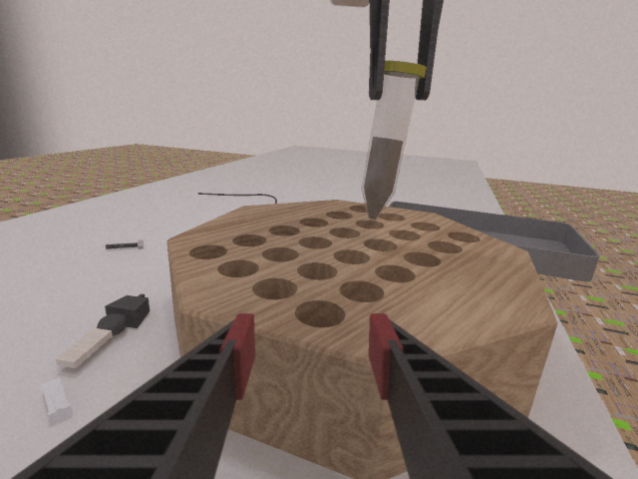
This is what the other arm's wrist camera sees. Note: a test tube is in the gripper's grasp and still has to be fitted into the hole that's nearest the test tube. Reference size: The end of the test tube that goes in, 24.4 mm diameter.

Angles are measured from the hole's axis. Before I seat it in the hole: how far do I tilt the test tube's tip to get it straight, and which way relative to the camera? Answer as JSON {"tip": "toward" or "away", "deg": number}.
{"tip": "away", "deg": 2.3}

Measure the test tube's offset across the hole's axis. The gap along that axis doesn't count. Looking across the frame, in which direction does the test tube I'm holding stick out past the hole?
To the left.

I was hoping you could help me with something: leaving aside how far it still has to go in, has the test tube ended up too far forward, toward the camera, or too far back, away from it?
forward

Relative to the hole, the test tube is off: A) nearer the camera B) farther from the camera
A

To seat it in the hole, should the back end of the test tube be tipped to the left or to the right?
left
